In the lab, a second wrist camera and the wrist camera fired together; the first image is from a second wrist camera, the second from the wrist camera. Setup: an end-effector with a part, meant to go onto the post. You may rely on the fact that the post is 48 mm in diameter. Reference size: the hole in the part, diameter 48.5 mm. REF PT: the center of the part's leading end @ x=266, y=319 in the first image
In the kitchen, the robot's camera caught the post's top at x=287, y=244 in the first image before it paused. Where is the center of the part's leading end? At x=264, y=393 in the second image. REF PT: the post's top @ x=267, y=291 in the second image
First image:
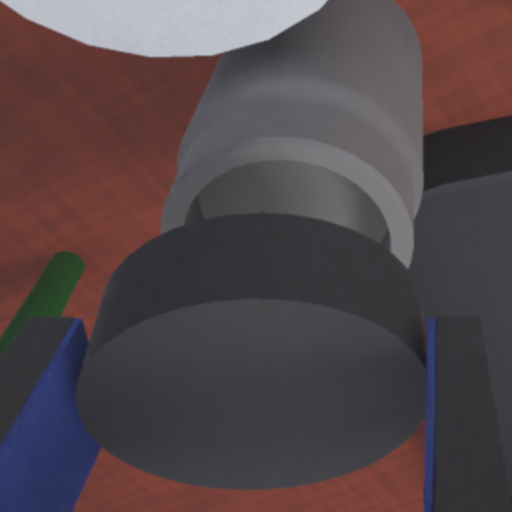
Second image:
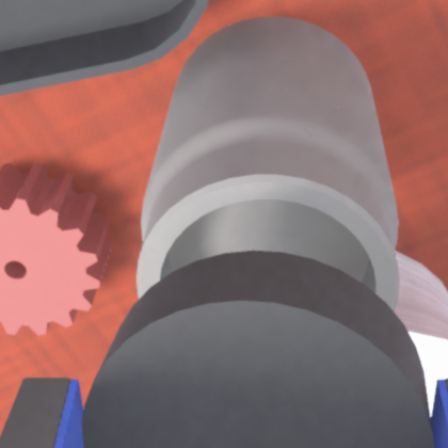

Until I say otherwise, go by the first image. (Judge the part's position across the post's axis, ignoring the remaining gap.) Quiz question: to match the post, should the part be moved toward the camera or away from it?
Away from it
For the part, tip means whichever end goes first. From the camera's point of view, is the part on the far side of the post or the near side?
The near side
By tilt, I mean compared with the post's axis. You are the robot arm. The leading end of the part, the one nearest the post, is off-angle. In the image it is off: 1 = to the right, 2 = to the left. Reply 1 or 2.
2
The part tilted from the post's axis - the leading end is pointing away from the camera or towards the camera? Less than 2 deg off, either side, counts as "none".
Towards
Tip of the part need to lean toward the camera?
No
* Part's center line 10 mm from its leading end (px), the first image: x=262, y=373
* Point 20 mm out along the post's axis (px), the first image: x=271, y=323
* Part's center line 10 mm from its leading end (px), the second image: x=258, y=433
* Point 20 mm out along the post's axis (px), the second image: x=265, y=367
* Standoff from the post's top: 22 mm
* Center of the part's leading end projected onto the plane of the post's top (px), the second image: x=267, y=306
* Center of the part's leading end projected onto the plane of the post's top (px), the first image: x=286, y=231
